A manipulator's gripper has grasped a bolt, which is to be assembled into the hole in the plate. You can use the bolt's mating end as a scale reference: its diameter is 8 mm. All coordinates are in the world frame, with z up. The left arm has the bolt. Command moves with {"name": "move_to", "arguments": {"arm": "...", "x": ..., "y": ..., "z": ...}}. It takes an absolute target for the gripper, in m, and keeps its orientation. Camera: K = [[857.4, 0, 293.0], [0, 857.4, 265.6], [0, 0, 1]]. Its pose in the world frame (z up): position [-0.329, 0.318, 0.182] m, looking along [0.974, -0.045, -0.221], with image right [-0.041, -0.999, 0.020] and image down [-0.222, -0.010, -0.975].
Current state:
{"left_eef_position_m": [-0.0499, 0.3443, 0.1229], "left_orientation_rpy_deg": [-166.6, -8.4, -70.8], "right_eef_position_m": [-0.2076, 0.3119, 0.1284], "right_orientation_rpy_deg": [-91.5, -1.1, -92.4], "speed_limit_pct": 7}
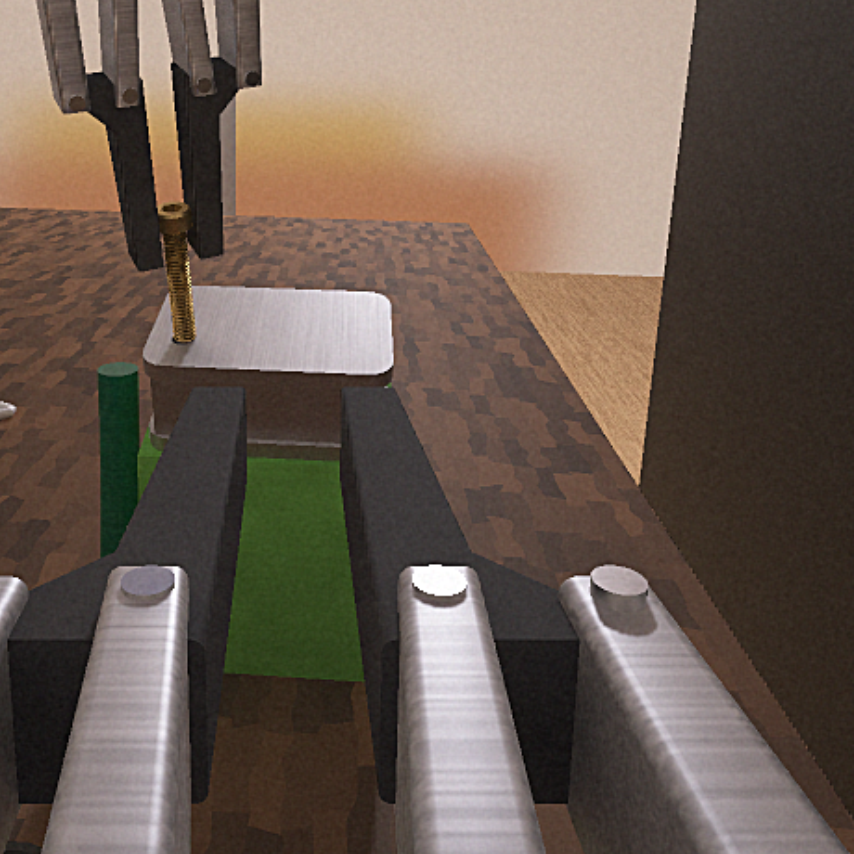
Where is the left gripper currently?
[-0.0499, 0.3443, 0.1229]
